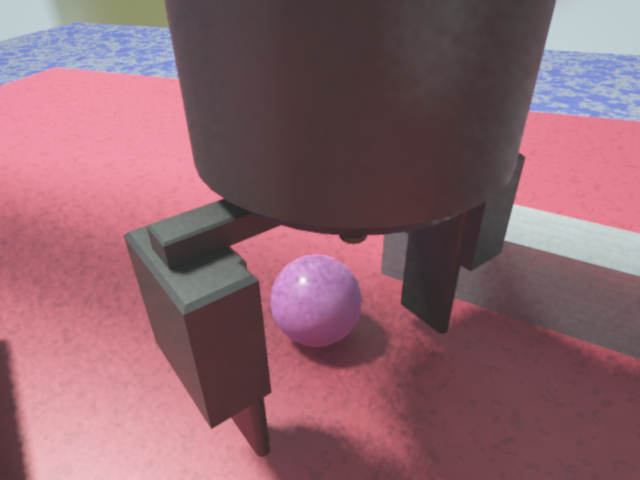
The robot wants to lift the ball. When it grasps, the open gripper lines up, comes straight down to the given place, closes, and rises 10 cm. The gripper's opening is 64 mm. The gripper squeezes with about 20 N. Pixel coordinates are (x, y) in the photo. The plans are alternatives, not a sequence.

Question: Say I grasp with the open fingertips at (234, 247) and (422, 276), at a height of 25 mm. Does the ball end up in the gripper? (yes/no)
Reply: no

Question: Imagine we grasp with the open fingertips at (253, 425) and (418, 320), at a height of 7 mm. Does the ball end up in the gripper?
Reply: No.
